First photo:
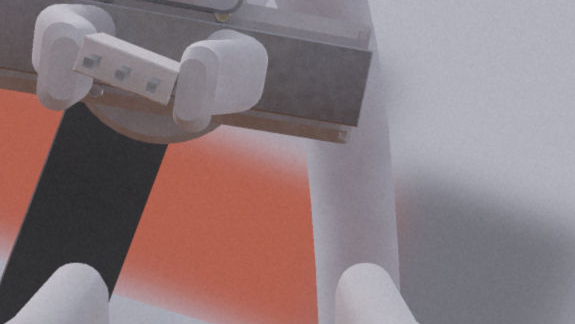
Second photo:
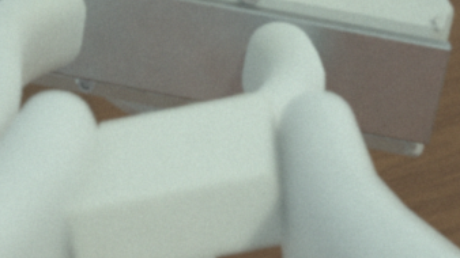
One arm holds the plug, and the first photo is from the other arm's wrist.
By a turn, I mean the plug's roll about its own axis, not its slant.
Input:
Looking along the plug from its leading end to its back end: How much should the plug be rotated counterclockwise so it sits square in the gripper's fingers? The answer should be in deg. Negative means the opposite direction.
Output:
12
